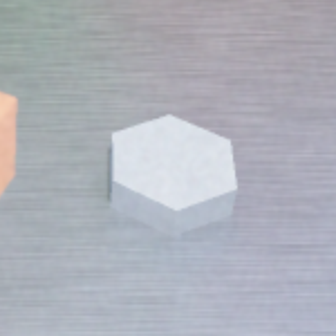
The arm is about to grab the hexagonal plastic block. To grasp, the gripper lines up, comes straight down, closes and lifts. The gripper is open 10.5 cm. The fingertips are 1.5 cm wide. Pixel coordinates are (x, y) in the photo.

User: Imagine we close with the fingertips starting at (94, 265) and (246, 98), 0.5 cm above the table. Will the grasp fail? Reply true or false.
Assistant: false
